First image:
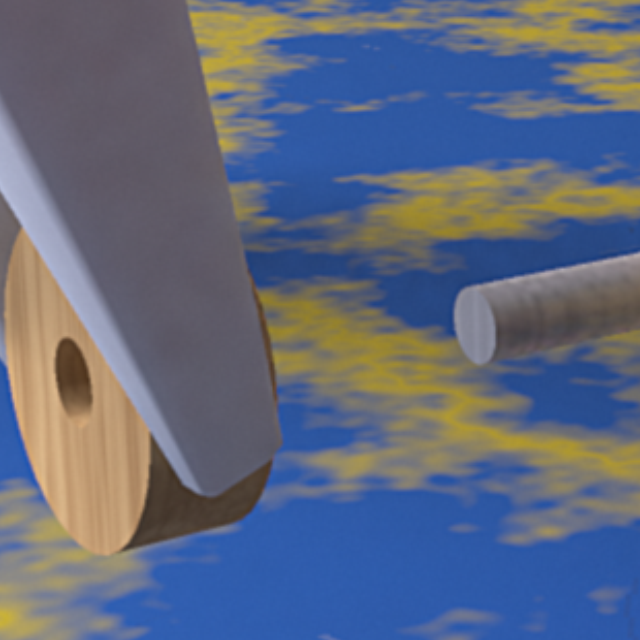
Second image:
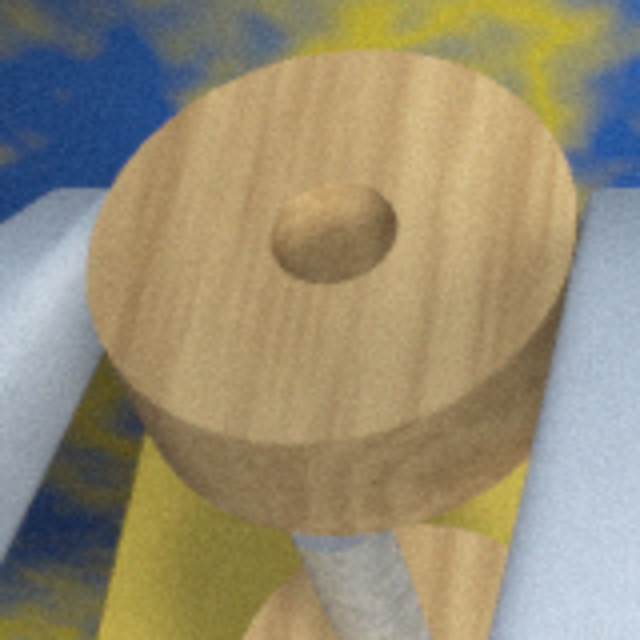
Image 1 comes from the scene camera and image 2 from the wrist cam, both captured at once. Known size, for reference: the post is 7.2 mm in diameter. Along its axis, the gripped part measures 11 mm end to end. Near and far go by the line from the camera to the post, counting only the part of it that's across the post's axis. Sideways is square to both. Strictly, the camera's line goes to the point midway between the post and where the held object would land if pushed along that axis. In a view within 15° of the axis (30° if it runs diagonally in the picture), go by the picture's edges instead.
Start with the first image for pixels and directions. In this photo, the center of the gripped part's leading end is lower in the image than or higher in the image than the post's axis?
Higher
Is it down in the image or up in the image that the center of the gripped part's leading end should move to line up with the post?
Down
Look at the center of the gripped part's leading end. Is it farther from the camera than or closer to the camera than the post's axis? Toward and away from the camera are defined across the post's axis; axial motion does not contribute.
Farther
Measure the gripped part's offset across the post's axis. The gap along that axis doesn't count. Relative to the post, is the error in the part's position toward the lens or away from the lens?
Away from the lens
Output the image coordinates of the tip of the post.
[474, 325]
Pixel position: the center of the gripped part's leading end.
[199, 356]
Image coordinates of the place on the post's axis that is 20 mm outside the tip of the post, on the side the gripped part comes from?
[274, 367]
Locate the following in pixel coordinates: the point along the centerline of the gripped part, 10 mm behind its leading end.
[88, 378]
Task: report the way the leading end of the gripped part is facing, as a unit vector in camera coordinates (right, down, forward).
[0.76, -0.13, 0.63]
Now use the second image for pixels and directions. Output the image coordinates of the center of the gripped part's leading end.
[367, 334]
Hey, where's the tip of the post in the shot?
[334, 509]
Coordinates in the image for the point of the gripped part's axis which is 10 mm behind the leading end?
[338, 245]
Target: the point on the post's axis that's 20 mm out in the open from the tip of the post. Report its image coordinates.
[276, 364]
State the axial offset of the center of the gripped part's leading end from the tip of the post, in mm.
23.8 mm
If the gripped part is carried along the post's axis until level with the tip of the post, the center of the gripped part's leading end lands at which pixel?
[425, 510]
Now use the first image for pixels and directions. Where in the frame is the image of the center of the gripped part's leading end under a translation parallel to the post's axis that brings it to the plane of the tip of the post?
[436, 308]
